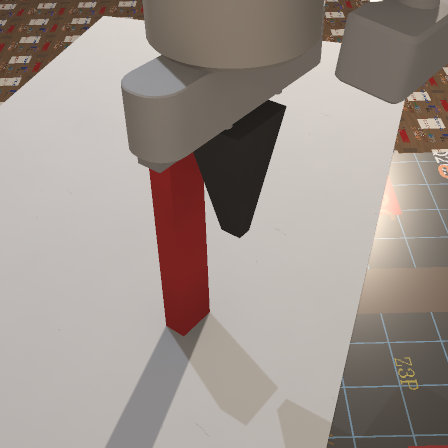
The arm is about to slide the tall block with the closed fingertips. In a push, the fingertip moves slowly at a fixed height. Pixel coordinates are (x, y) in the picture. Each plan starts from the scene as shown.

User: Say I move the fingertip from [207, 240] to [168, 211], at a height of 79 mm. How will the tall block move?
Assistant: It starts to tip over.

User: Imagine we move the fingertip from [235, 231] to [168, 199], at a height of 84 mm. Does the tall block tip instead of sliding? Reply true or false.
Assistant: true
